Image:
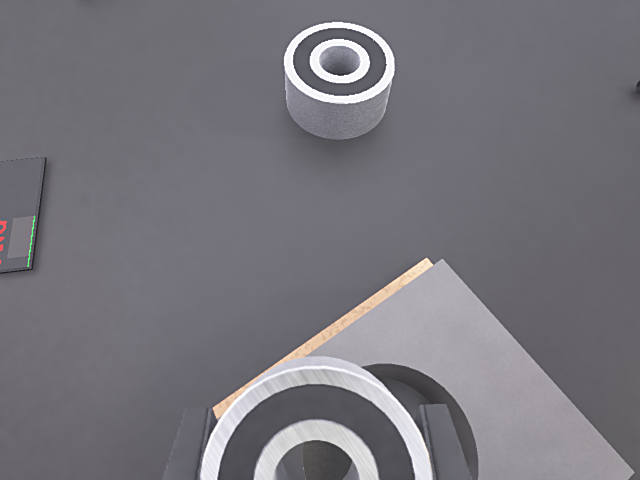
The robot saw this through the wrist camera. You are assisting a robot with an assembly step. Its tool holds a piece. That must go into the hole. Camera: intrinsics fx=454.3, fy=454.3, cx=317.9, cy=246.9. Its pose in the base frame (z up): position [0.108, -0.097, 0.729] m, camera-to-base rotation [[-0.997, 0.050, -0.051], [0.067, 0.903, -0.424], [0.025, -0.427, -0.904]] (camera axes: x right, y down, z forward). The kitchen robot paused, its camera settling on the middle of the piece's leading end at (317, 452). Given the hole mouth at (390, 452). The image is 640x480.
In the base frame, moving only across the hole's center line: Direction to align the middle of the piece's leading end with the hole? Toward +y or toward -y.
+y
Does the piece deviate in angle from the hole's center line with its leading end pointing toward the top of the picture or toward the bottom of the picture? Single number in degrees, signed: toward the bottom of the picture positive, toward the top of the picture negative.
-17
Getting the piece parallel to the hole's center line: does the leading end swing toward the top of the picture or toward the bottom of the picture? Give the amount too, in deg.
17° down
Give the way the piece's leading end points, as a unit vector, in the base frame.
[-0.05, -0.29, -0.96]
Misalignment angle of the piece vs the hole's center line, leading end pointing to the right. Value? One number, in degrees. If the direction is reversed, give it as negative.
2
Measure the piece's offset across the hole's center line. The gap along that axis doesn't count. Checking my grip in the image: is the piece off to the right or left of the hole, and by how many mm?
Left, 16.4 mm
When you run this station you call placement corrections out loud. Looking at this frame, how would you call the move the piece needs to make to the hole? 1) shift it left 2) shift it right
2
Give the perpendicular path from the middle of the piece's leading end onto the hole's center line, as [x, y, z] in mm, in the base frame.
[-16.4, 1.0, 0.0]
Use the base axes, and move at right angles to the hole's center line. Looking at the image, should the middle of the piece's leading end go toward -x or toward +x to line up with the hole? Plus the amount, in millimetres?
16.4 mm -x
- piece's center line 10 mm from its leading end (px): (316, 468)
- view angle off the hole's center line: 10°
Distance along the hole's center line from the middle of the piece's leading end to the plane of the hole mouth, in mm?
Can't tell exactly from nearly end-on: about 5 to 17 mm. A look from the side would settle it.
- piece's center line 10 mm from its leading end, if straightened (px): (318, 451)
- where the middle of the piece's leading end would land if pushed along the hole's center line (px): (316, 453)
